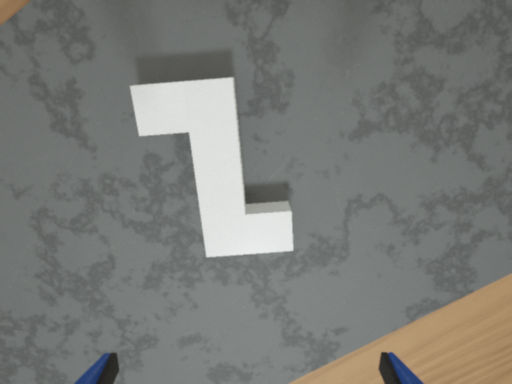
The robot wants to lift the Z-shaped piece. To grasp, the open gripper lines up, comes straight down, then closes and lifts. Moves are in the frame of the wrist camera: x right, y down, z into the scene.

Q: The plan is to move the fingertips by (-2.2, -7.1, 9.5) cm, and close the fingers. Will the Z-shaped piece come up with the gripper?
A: Yes

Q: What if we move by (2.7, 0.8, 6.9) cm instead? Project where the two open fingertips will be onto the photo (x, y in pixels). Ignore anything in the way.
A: (213, 315) and (382, 315)

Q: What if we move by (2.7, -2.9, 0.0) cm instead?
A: (191, 281) and (450, 281)
